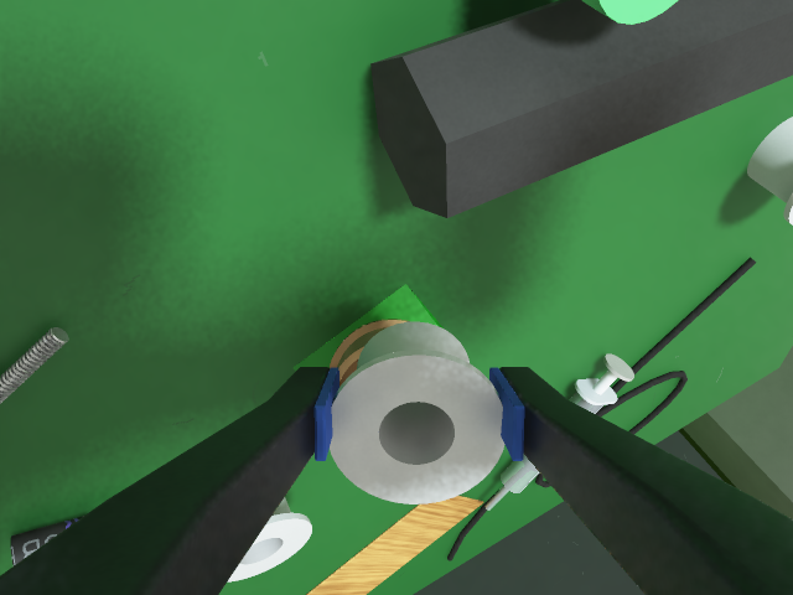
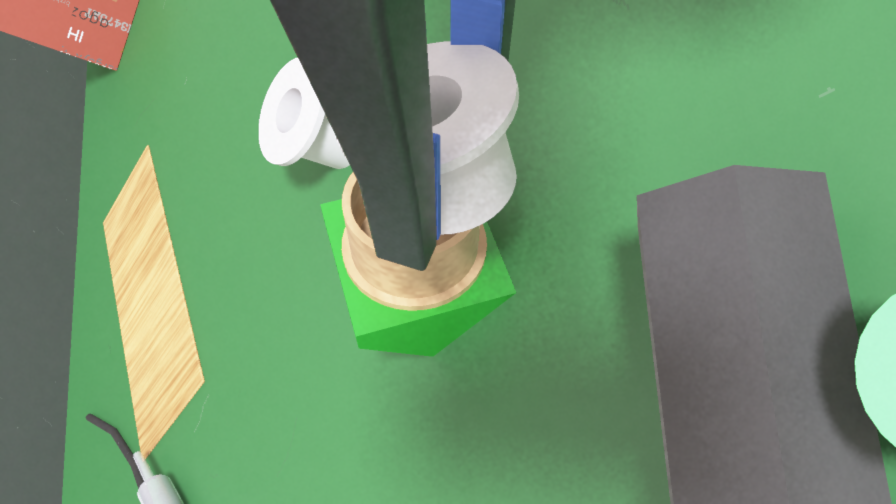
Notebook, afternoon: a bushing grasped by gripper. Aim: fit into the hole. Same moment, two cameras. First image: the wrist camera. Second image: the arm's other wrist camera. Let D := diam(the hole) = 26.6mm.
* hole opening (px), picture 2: [412, 198]
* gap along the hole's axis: 15 mm
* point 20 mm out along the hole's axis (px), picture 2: [408, 136]

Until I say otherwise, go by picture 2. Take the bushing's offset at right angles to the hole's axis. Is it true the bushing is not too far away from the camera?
Yes

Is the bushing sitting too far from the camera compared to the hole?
No
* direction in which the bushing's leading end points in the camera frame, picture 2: [0.26, 0.60, 0.76]
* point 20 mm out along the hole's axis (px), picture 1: [391, 431]
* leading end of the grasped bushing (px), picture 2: [455, 185]
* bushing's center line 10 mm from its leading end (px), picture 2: [441, 148]
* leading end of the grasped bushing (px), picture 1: [413, 372]
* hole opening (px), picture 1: [391, 402]

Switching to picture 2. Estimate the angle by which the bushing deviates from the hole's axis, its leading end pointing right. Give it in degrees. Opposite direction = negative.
+16

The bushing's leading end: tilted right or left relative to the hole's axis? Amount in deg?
right, 16 degrees
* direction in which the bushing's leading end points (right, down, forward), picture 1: [-0.01, -0.40, 0.92]
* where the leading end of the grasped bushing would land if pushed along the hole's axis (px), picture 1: [411, 356]
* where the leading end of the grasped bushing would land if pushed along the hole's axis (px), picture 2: [453, 229]

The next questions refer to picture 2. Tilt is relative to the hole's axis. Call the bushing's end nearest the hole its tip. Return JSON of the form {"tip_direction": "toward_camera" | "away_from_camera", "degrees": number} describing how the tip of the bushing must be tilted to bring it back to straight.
{"tip_direction": "away_from_camera", "degrees": 6}

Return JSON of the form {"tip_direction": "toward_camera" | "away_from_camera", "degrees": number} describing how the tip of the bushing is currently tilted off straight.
{"tip_direction": "toward_camera", "degrees": 6}
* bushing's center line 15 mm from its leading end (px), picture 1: [415, 413]

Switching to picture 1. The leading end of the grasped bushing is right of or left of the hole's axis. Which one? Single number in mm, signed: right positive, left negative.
+5

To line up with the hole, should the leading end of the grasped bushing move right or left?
left
